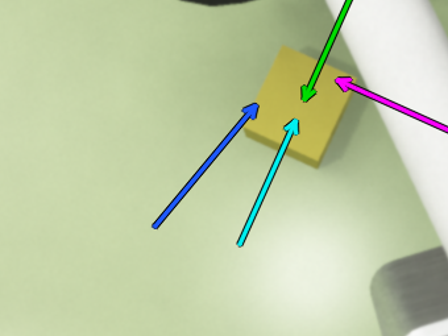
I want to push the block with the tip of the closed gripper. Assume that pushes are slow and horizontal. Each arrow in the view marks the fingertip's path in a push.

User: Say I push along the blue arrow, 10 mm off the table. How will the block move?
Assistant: It slides, and turns clockwise by about 20° (seen from above).
